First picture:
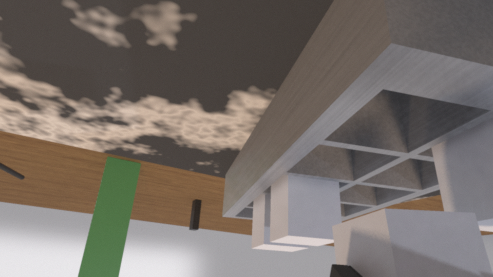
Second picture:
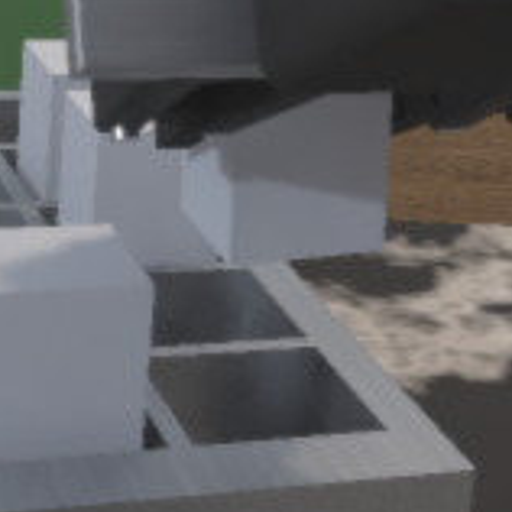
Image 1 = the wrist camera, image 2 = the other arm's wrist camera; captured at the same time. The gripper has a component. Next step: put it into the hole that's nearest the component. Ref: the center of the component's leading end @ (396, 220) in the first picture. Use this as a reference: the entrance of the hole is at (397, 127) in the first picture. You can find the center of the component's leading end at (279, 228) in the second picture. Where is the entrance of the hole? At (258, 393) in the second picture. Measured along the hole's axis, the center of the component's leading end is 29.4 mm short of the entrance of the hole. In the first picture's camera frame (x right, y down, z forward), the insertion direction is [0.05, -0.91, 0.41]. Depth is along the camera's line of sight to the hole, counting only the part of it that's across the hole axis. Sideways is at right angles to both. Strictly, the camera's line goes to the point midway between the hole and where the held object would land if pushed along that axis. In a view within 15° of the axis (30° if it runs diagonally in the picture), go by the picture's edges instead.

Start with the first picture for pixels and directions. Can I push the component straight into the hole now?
No. Tilt the component's rear end 3° left, pivoting on its tip. Move the component 4.2 mm right. Then push it straight in.
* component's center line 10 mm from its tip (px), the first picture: (403, 256)
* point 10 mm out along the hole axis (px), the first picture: (402, 155)
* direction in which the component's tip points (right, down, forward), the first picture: [-0.01, -0.91, 0.41]
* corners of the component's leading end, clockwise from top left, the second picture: (180, 207), (325, 193), (383, 250), (229, 266)
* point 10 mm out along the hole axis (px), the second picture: (263, 340)
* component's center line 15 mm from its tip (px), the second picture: (283, 146)
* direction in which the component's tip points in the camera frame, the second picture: [-0.04, 0.95, 0.31]
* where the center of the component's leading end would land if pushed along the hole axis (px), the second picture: (264, 383)
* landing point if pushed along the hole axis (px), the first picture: (384, 130)
